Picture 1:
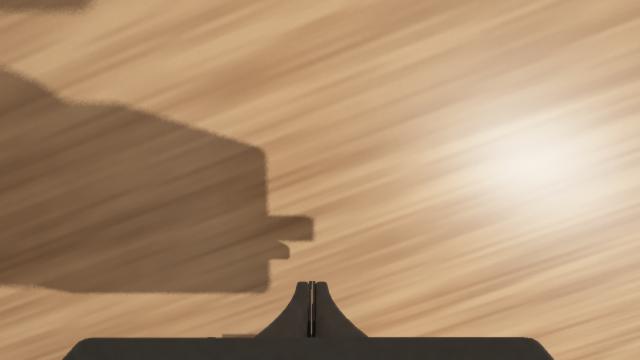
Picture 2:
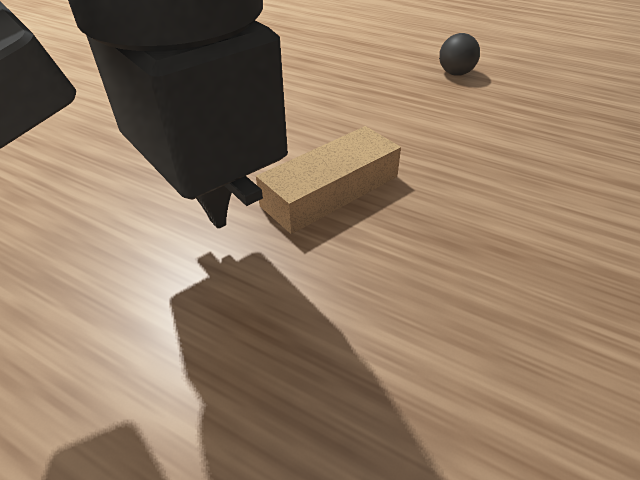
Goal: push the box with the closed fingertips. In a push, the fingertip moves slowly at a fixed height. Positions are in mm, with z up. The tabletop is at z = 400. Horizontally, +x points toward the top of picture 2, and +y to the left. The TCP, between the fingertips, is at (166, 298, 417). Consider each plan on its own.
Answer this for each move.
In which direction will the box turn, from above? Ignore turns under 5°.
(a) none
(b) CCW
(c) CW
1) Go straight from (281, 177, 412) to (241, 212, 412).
a
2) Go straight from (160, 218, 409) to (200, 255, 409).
c
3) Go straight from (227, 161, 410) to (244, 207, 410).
b
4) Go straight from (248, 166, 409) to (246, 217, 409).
b
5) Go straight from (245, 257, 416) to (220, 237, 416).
a
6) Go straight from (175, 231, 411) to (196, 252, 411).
c
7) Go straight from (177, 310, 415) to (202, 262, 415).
a
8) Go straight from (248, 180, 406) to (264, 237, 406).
b
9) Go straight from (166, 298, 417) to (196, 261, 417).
a
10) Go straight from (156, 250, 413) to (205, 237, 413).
c
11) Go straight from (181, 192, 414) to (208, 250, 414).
c
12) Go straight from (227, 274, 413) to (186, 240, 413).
b
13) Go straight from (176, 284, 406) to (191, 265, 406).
a
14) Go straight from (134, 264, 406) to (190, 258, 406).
c
